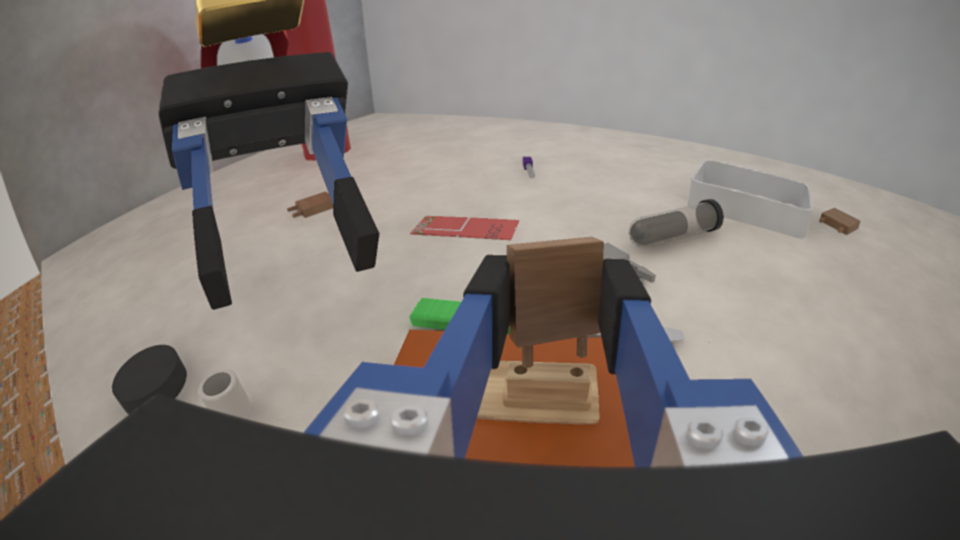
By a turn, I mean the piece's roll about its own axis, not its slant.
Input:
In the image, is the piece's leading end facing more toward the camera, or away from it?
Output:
Away
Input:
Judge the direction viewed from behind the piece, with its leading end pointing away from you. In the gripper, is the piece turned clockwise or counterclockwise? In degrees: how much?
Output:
22.7 degrees counterclockwise
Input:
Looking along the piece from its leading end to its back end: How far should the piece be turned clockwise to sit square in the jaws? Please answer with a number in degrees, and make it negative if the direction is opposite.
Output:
-22.7
